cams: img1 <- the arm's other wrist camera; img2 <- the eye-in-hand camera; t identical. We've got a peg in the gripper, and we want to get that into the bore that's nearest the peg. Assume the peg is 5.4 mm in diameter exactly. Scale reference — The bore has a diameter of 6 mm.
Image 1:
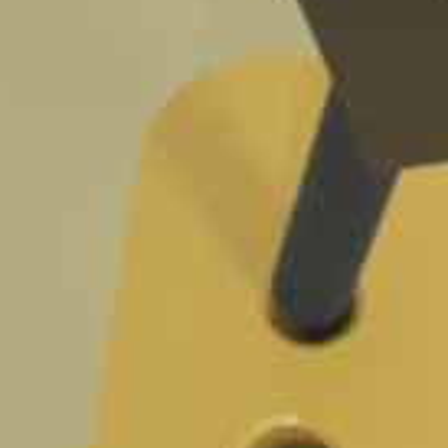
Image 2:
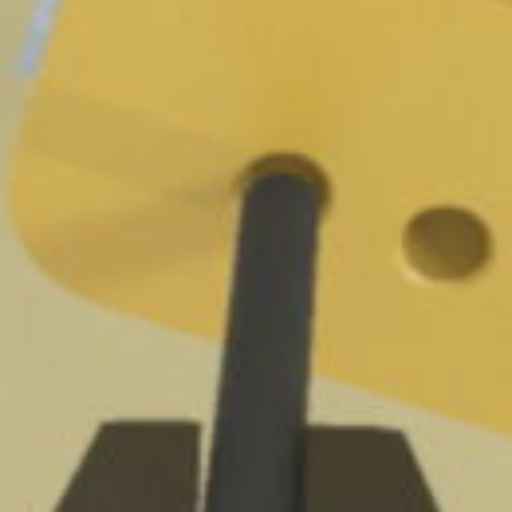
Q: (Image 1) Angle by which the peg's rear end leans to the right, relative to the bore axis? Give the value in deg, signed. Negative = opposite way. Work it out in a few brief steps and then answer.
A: Leading end at (310, 289)
20 mm back along its center line: (355, 160)
If it were straight, that would be at (305, 154)
The difference has a component of 49.2 px to the right
At about 17.32 px/mm, that's 49.2 / 17.32 = 2.8 mm
Its rear end leans asin(2.8 / 20) = 8° that way, so its leading end points to the left
Answer: 8
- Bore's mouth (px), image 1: (310, 300)
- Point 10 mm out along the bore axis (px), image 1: (308, 237)
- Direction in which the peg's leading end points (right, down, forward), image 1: [-0.09, 0.43, 0.90]
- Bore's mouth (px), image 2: (282, 195)
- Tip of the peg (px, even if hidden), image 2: (280, 207)
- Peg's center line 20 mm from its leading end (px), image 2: (268, 333)
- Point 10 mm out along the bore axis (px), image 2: (270, 273)
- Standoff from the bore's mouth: 1.7 mm
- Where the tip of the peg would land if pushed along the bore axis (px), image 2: (282, 194)
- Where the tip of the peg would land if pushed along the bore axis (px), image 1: (311, 299)

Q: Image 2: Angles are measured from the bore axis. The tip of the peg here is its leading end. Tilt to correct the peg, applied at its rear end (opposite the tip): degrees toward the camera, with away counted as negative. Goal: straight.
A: -8°

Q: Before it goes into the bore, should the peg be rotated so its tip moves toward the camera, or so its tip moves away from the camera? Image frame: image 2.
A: It should be rotated so its tip moves toward the camera.

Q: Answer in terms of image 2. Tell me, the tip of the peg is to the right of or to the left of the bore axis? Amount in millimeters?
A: 0.0 mm

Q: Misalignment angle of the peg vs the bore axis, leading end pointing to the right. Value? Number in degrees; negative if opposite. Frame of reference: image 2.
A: -1

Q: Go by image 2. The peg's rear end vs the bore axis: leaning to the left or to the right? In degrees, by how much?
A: Right, 1°
